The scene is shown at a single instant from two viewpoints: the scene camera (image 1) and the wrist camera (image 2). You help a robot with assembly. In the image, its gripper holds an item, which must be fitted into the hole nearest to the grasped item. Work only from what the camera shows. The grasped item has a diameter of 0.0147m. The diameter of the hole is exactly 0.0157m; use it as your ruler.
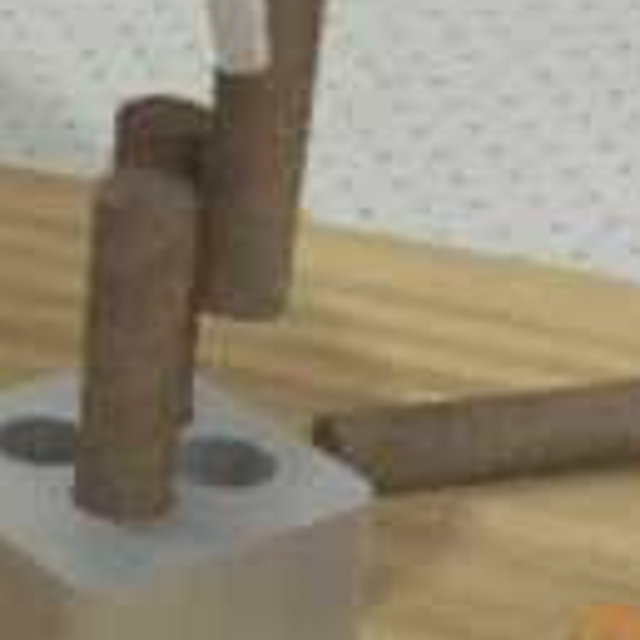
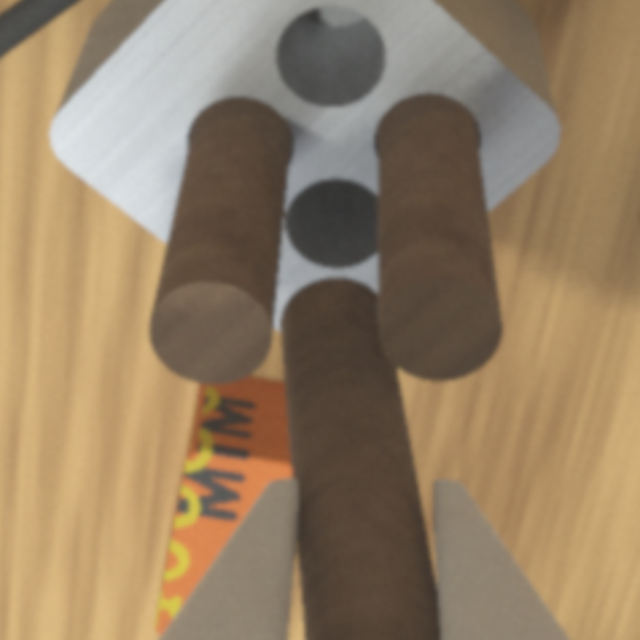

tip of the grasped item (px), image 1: (237, 303)
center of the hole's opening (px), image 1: (224, 462)
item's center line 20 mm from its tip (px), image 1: (252, 176)
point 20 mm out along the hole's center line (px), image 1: (233, 344)
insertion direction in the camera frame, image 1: [-0.02, 0.92, 0.40]
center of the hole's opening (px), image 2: (336, 224)
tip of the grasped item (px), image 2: (334, 322)
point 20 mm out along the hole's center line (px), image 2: (334, 295)
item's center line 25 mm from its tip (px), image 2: (349, 438)
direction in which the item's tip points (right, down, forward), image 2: [-0.09, -0.53, 0.84]
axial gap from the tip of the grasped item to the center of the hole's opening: 26.8 mm
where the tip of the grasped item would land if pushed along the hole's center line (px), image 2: (337, 224)
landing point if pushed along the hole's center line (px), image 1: (224, 462)
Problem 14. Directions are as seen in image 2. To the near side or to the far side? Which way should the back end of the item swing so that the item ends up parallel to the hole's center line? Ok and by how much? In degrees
near side, 2°
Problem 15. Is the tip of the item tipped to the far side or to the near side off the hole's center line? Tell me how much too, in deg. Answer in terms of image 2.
near side, 2°
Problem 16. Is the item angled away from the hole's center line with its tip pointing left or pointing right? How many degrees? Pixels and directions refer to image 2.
left, 5°
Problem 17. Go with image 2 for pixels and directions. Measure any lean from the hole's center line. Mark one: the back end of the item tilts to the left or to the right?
right
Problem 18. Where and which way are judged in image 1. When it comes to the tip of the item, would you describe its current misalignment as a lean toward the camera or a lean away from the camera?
Toward
